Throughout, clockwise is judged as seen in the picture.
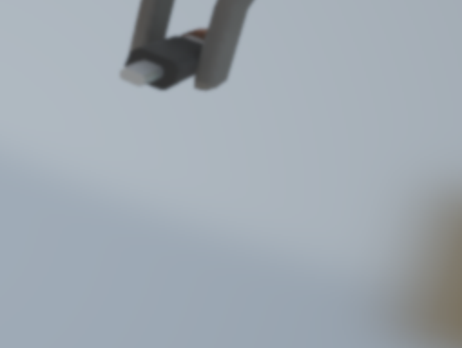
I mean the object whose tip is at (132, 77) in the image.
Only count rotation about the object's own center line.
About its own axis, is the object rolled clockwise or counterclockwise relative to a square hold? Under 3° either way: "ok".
clockwise
